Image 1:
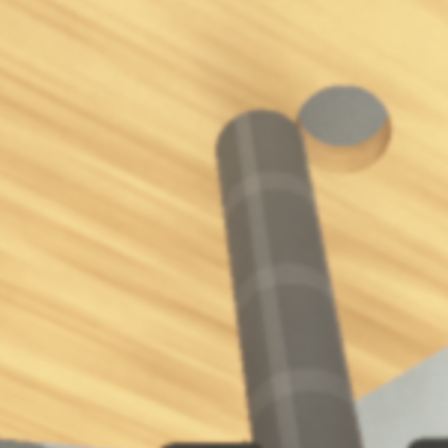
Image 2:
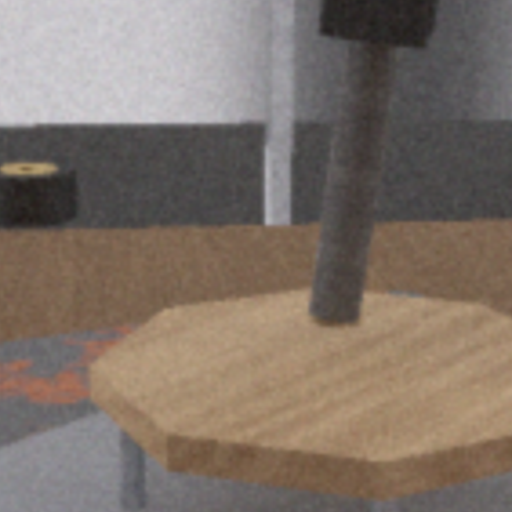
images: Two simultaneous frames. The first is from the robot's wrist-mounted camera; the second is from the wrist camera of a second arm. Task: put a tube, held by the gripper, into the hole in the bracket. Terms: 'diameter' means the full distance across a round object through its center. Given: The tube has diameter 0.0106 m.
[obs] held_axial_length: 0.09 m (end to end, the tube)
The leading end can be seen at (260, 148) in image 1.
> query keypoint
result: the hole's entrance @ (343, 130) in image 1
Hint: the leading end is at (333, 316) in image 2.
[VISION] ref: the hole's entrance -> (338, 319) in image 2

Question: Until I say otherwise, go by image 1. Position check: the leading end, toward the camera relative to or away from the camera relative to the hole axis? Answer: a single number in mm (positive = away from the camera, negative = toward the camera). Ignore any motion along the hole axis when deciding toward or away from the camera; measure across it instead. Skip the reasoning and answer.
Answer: +0.6

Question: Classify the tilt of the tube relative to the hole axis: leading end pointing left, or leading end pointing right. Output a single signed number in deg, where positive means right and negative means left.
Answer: -7

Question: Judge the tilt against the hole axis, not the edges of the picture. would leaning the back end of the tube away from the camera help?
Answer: no

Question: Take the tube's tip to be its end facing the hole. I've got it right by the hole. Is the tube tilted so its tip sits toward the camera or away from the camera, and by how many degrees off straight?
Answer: Tip toward the camera, 6°
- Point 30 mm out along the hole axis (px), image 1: (347, 269)
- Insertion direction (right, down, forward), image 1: [-0.01, -0.69, 0.73]
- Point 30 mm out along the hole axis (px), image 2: (341, 180)
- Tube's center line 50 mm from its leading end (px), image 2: (369, 71)
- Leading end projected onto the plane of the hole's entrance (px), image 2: (333, 333)
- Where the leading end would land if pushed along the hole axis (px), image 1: (260, 133)
